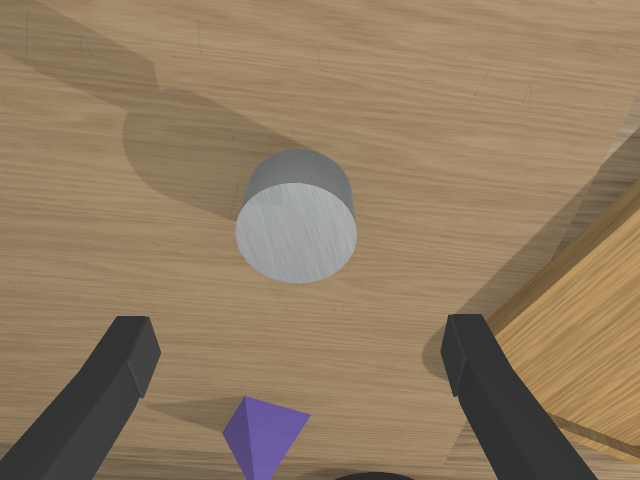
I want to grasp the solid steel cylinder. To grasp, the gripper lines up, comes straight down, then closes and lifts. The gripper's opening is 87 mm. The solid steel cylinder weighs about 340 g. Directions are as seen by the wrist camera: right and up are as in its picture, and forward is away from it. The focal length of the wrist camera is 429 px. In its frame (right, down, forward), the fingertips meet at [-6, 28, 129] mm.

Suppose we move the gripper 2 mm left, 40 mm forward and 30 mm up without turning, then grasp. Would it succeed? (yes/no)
yes
